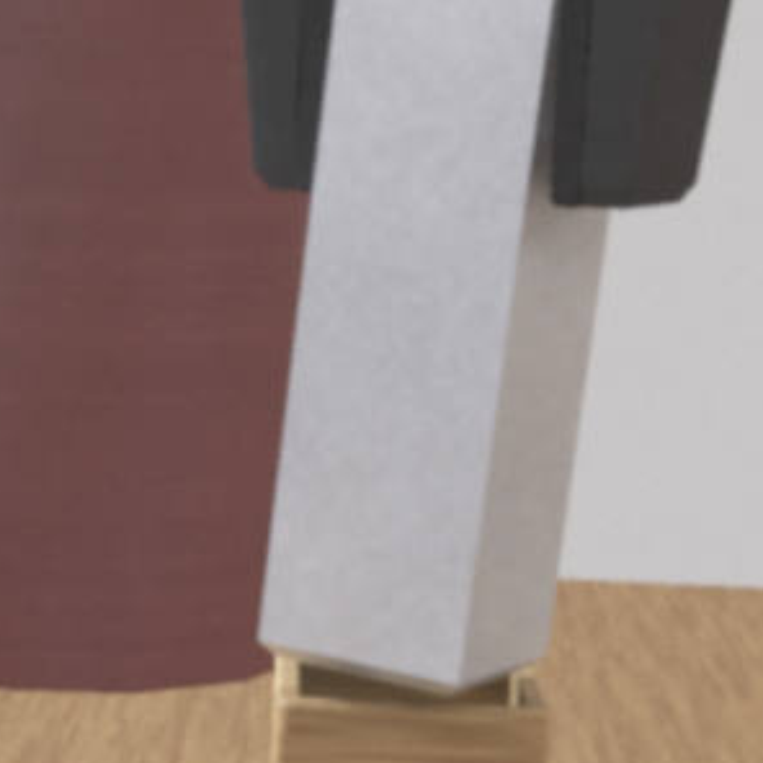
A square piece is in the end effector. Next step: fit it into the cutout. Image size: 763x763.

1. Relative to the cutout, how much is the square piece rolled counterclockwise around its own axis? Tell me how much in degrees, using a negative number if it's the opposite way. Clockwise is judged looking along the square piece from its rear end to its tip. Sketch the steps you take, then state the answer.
Across its tip, its midline runs from (319, 644) to (487, 681)
Matched to the cutout, that would run from (309, 651) to (494, 673)
So it's rolled about 28° clockwise
Final answer: -28
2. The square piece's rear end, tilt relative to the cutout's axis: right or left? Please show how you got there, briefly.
Tip at (401, 662)
30 mm back along its center line: (455, 263)
If it were straight, that would be at (421, 260)
The difference has a component of 33.4 px right
At about 13.83 px/mm, that's 33.4 / 13.83 = 2.4 mm
Its rear end leans asin(2.4 / 30) = 5° that way, so its tip points left
Final answer: right
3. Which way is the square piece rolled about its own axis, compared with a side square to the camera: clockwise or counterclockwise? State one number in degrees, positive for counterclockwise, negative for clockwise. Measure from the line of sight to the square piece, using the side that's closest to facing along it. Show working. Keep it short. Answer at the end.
Across its tip, its midline runs from (319, 644) to (487, 681)
Square to the camera, that would run from (309, 650) to (495, 674)
So it's rolled about 24° clockwise
Final answer: -24
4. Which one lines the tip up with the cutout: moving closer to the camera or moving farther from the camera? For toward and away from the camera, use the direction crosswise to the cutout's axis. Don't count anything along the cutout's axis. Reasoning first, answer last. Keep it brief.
Tip at (401, 662), cutout at (408, 677)
Gap along the axis ≈ 1.8 mm
Pushed straight in, it lands at (400, 686)
Its miss has a component of 9.2 px closer to the camera
Scale that way ≈ 2.84 px/mm
Offset = 9.2 / 2.84 = 3.2 mm
Final answer: farther
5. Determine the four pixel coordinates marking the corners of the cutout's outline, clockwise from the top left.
(297, 650), (511, 658), (528, 706), (298, 697)
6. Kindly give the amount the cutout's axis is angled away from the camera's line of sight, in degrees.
78
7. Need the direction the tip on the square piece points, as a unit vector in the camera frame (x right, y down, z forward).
[-0.10, 0.97, 0.23]
